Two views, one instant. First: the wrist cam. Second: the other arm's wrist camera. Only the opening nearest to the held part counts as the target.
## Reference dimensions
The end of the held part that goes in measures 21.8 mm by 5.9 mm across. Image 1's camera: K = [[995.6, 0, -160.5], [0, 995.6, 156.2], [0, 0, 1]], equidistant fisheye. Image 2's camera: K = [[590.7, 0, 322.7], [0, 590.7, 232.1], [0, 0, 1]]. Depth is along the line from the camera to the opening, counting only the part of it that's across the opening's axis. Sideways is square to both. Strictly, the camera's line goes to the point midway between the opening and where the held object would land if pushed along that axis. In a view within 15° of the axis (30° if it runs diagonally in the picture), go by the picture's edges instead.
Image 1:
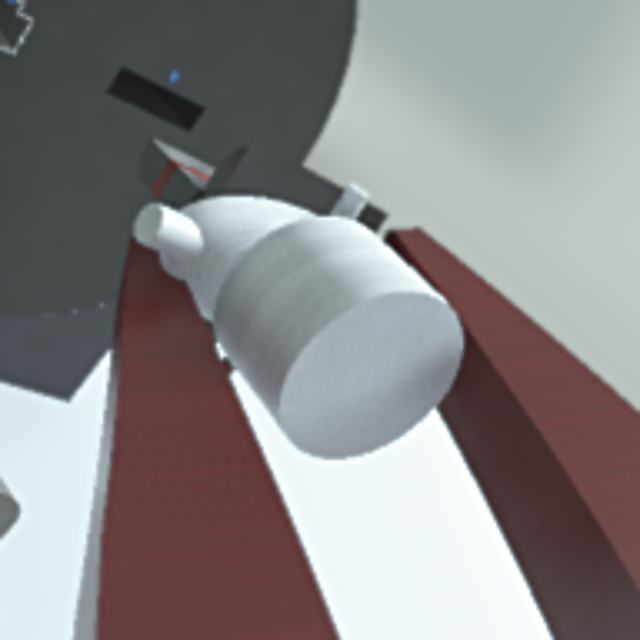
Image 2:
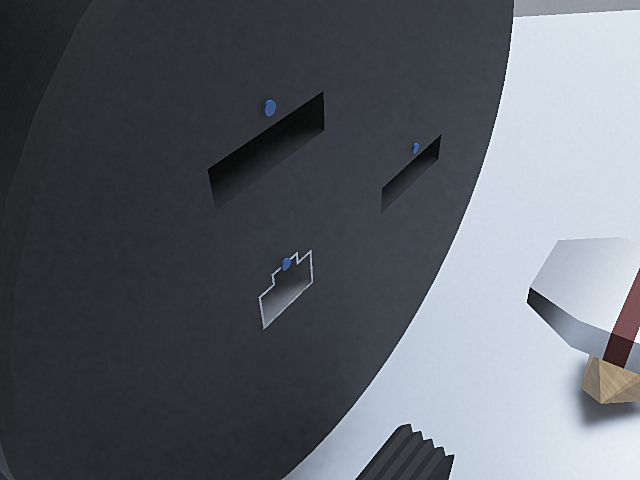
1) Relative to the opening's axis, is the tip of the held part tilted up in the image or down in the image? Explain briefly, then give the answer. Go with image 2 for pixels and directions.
Tip at (542, 270)
10 mm back along its center line: (605, 292)
If it were straight, that would be at (603, 297)
The difference has a component of 5.6 px up in the image
At about 6.37 px/mm, that's 5.6 / 6.37 = 0.9 mm
Its back end leans asin(0.9 / 10) = 5° that way, so its tip points down in the image
Final answer: down
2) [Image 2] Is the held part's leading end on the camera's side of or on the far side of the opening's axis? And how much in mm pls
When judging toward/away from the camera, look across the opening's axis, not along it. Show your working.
Image 2: tip at (542, 270), opening at (412, 172)
Image 1: tip at (174, 160), opening at (157, 100)
Let g be the gap along the axis, d the offset away from image 2's camera, and s the offset downward in image 2
s ≈ 7.0 mm
In image 2 it looks 26.2 mm out along the axis: 0.92 g + 0.38 d - 0.01 s = 26.2
In image 1 it looks 9.8 mm out along the axis: 0.56 g + 0.78 d - 0.29 s = 9.8
Solving: g = 31.7 mm, d = -7.6 mm
Final answer: camera's side, 7.6 mm
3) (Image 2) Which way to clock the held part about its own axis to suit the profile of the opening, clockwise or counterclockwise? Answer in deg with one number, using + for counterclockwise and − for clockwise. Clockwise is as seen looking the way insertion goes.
1
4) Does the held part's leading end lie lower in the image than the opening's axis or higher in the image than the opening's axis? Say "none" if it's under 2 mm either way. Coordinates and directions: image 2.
lower
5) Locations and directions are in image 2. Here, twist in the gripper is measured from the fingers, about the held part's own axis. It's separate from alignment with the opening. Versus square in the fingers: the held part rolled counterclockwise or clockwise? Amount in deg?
clockwise, 27 deg
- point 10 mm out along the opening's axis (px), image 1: (174, 123)
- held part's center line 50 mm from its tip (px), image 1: (331, 329)
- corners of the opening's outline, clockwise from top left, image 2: (382, 188), (441, 134), (438, 159), (380, 214)
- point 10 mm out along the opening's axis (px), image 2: (456, 190)
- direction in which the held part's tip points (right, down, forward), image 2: [-0.81, -0.31, 0.49]
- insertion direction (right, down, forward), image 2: [-0.79, -0.40, 0.47]
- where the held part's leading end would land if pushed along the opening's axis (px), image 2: (383, 199)
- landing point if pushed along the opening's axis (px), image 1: (116, 81)
